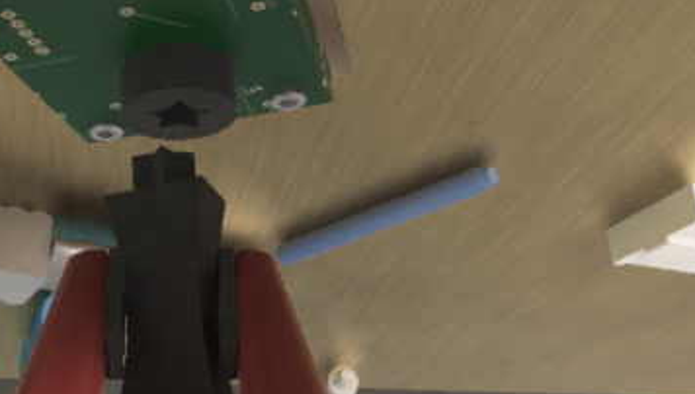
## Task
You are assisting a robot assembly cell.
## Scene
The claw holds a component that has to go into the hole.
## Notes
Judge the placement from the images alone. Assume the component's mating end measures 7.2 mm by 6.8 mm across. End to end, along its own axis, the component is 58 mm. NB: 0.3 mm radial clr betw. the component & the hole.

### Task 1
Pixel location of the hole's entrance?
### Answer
[178, 115]

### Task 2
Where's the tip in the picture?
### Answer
[163, 158]

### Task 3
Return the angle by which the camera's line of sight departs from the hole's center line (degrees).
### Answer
64°

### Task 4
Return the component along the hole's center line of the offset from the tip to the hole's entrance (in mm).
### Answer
10 mm

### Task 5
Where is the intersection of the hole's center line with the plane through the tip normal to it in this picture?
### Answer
[181, 185]

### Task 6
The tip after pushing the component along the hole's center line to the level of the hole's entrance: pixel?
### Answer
[161, 84]

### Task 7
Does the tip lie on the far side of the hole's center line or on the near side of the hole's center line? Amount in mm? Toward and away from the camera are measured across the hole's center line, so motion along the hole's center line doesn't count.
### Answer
Near side, 9 mm

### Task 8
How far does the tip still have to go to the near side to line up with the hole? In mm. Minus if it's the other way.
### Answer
-9

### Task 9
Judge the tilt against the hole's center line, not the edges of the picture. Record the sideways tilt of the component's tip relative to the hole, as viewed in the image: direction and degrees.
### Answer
Left, 2°

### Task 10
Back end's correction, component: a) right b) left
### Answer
b

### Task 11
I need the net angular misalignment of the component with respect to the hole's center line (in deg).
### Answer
2°
